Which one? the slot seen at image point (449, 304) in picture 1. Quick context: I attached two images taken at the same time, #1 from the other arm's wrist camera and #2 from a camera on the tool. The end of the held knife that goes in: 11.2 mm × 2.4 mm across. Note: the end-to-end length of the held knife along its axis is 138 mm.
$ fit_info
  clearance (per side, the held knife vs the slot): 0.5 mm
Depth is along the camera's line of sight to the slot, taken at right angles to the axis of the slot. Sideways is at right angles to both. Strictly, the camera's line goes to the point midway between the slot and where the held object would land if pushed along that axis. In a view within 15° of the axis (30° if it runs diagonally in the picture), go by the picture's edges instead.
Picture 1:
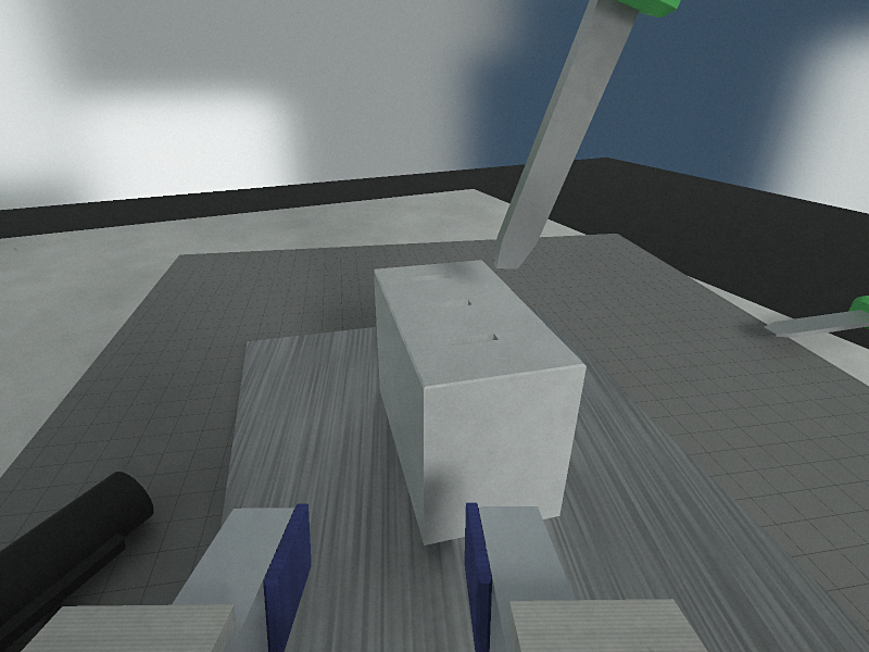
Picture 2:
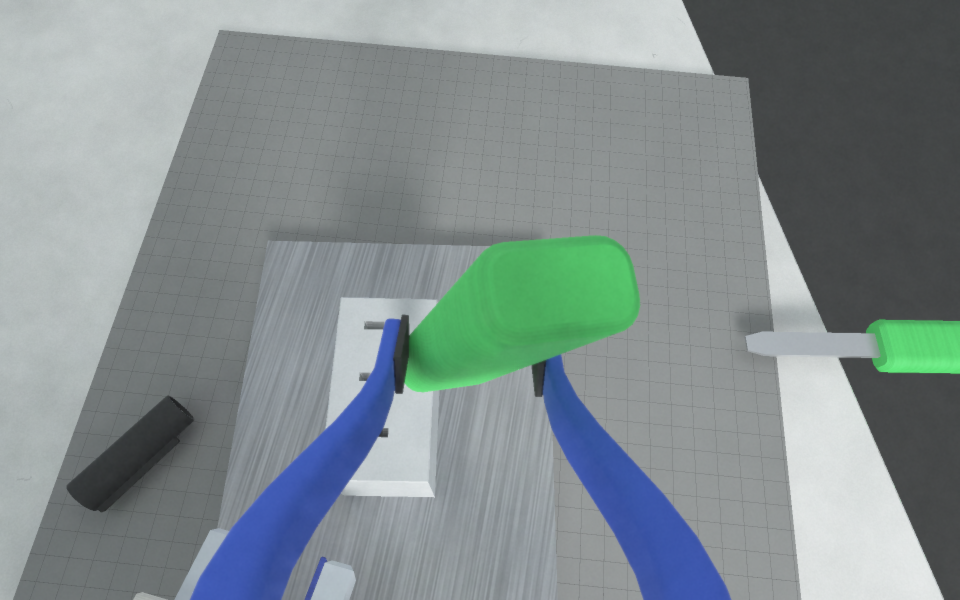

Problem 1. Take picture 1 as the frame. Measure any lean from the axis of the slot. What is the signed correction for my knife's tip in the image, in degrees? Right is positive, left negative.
16°

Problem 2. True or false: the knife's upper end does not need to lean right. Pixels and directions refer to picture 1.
true

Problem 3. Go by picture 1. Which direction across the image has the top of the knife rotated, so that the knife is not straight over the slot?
Right

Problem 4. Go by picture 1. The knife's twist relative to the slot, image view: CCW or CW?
CCW

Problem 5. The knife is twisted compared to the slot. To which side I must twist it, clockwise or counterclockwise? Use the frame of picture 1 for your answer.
Clockwise

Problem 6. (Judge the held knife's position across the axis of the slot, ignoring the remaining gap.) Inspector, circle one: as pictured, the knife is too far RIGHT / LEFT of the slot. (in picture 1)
Right

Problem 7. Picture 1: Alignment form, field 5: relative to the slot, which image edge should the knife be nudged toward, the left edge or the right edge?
Left edge

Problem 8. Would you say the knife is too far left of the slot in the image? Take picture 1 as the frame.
No

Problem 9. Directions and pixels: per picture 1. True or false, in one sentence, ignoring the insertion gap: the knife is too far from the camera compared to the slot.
False, it is not too far from the camera.

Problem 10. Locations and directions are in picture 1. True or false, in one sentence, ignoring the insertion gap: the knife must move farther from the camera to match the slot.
True, it must move farther from the camera.

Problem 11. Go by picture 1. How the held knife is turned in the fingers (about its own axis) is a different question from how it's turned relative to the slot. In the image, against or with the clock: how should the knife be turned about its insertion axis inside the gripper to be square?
with the clock

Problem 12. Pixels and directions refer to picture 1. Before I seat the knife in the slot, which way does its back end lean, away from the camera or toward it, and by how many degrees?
Toward the camera, by 4 degrees.
